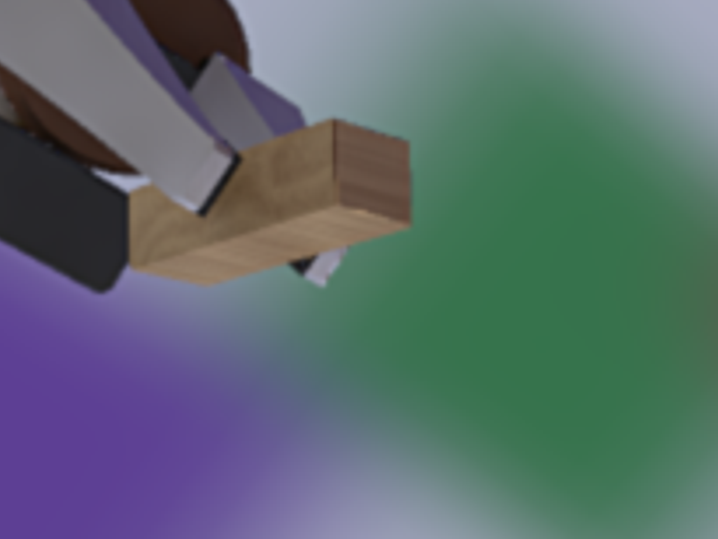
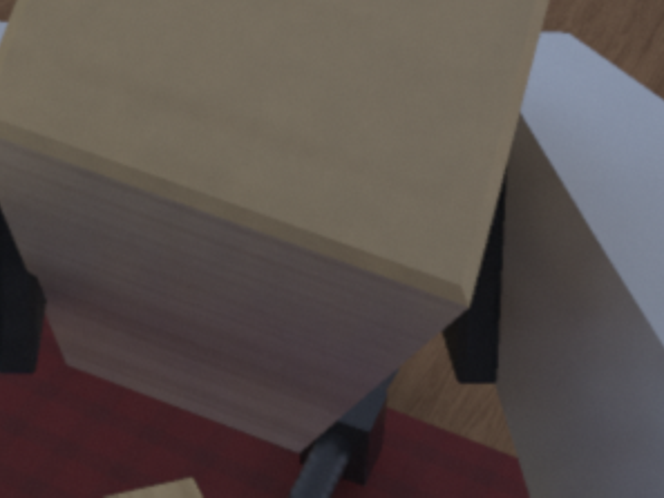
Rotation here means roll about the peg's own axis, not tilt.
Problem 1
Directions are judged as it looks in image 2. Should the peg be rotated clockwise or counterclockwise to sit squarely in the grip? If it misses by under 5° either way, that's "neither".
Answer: counterclockwise

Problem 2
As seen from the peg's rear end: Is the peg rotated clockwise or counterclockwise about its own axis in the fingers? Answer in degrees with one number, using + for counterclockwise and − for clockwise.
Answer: -18
